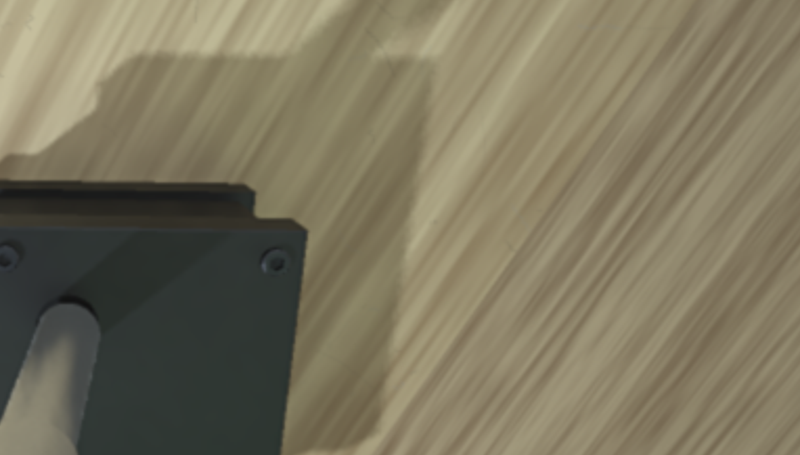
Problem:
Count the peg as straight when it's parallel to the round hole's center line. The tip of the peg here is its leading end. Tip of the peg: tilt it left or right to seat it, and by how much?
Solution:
Left by 14°

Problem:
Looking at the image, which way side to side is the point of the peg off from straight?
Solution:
Right

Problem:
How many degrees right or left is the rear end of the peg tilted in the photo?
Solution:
14° left.
